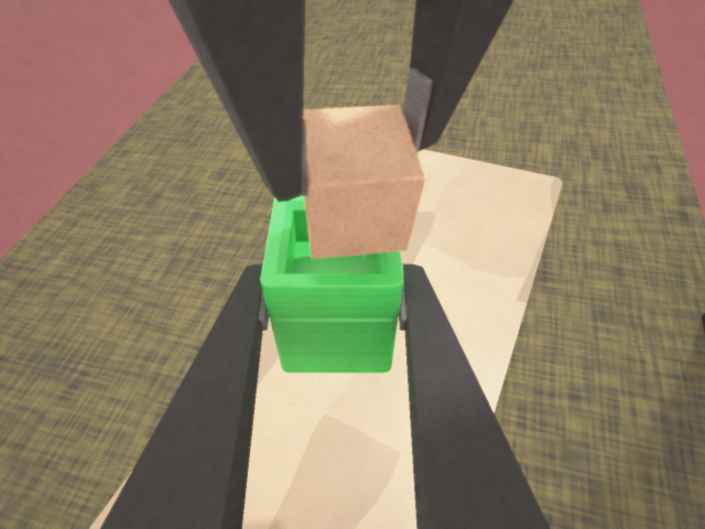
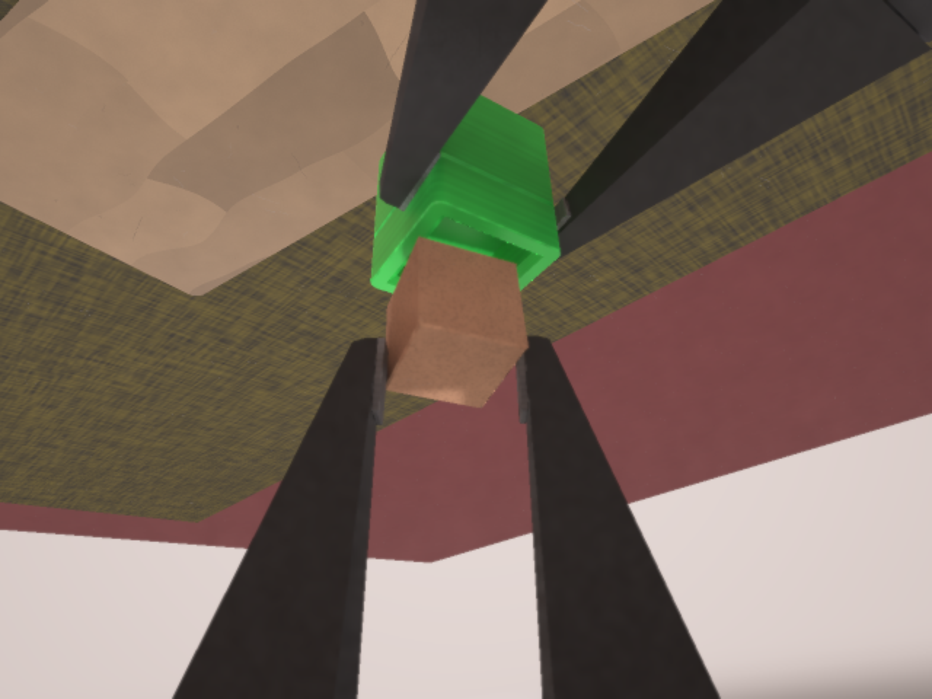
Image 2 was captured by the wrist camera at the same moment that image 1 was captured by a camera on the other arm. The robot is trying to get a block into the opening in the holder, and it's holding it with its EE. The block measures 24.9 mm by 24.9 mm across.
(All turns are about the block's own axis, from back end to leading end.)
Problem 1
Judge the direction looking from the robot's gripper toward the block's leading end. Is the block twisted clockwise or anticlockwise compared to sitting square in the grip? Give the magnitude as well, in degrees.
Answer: Clockwise, 24°

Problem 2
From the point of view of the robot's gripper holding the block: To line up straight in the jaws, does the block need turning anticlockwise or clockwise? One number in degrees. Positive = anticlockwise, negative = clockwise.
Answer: 24

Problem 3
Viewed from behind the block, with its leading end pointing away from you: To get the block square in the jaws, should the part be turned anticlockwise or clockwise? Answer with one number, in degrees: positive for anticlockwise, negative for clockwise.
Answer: 24

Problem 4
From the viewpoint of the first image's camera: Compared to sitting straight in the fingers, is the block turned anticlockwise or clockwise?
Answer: Clockwise
